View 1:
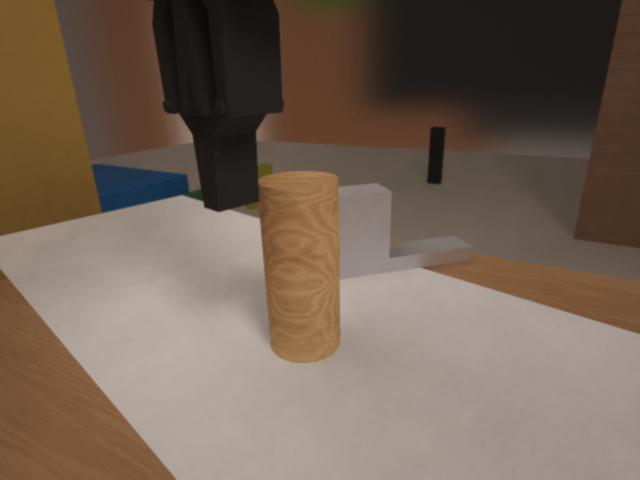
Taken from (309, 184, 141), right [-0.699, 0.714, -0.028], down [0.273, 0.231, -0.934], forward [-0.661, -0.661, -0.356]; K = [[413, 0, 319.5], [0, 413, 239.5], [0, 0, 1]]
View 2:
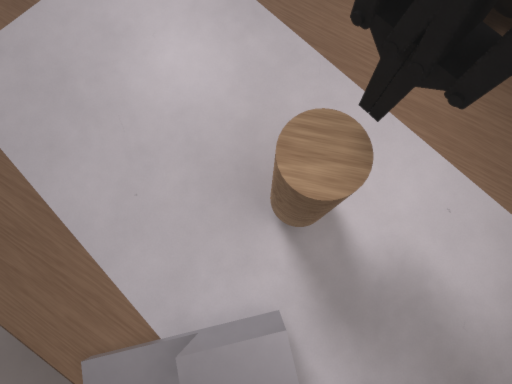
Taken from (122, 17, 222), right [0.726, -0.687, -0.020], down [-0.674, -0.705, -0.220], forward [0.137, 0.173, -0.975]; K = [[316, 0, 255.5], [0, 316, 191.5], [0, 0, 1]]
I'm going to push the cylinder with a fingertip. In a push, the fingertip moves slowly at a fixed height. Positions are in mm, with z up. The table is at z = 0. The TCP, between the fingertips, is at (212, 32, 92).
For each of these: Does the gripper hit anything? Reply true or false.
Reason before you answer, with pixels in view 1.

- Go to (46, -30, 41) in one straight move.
Path of the gripper's tip: (232, 204) to (360, 207)
Height above the table: 92 mm to 41 mm
After 10 mm, a finger hits the cylinder at (269, 201).
Answer: true
